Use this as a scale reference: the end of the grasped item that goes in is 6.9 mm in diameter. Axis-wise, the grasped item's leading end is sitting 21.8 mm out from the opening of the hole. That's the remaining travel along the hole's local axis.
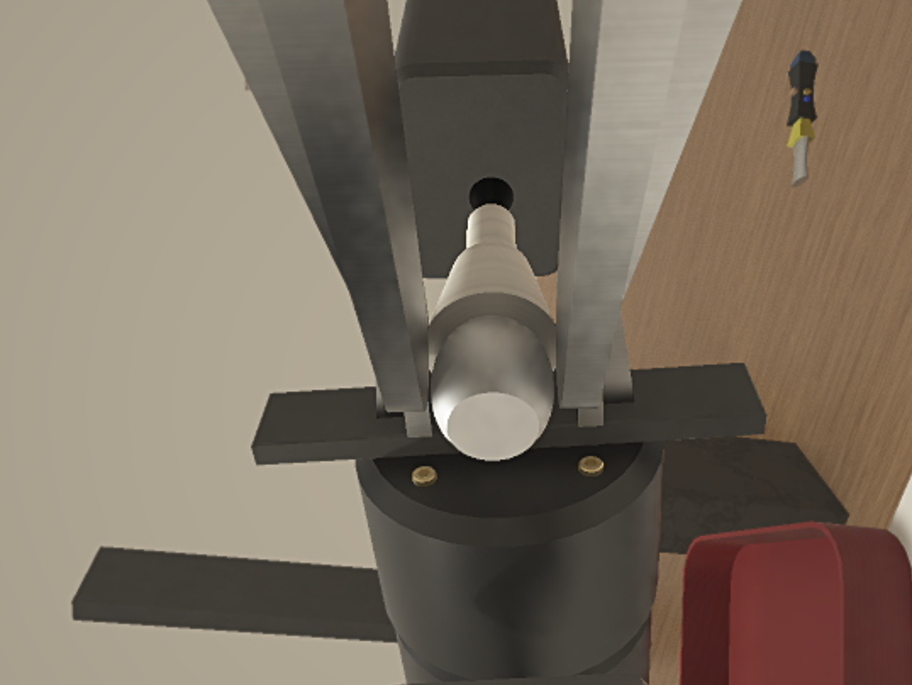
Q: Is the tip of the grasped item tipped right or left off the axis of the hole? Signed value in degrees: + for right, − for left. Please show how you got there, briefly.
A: Tip at [491, 222]
30 mm back along its center line: [492, 351]
If it were straight, that would be at [491, 350]
The difference has a component of 0.4 px right
At about 8.3 px/mm, that's 0.4 / 8.3 = 0.0 mm
Its rear end leans asin(0.0 / 30) = 0° that way
So: 0
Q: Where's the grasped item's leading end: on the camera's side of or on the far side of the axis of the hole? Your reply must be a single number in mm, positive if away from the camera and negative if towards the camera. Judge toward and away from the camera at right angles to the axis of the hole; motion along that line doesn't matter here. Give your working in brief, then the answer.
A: Tip at [491, 222], hole at [491, 197]
Gap along the axis ≈ 21.8 mm
Pushed straight in, it lands at [490, 154]
Its miss has a component of 43.1 px towards the camera
Scale that way ≈ 5.49 px/mm
Offset = 43.1 / 5.49 = 7.9 mm
So: -7.9
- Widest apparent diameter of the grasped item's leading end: 42 px
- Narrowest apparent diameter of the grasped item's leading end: 36 px
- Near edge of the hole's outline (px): [491, 177]
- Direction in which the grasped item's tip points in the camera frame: [0.00, -0.67, 0.75]
